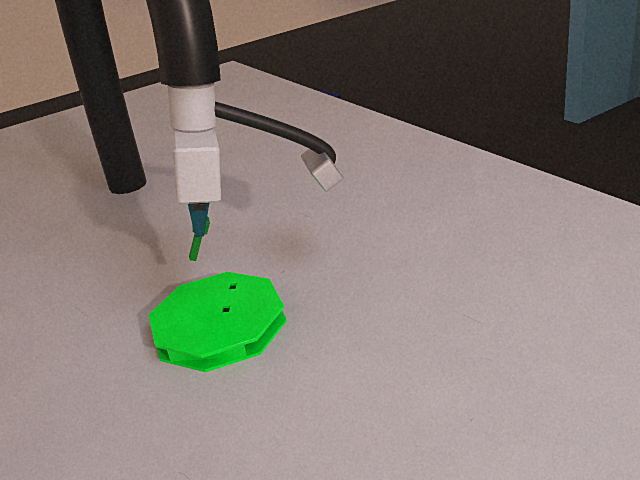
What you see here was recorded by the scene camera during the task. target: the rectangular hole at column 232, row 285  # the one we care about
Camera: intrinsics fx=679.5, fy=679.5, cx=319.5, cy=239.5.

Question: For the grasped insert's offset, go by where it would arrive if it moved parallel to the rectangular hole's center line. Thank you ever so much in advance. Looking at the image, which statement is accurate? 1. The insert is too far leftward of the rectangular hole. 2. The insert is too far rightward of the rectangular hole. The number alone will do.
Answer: 1

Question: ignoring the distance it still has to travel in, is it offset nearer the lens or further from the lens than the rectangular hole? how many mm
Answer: further from the lens, 21 mm

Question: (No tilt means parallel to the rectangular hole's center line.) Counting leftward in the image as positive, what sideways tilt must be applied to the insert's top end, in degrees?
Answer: 25°

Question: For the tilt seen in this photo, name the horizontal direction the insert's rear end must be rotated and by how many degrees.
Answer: Left, 25°

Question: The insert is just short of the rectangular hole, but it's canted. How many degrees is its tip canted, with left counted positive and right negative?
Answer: +25°
